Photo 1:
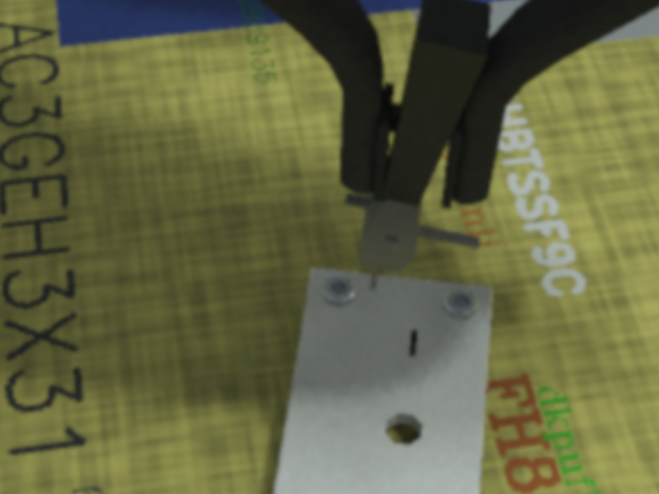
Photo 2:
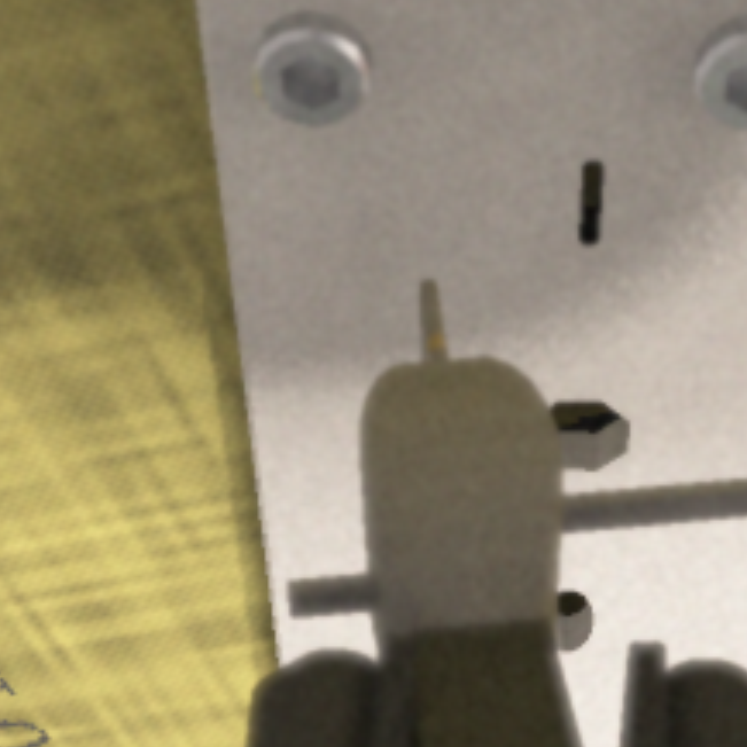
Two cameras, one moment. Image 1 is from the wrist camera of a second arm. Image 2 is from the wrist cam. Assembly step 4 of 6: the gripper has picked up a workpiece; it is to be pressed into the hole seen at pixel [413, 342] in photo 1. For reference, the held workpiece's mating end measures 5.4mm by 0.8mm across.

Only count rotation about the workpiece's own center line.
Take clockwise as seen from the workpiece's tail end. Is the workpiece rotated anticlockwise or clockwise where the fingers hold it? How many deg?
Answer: 0°
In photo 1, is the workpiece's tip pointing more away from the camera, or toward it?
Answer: Away
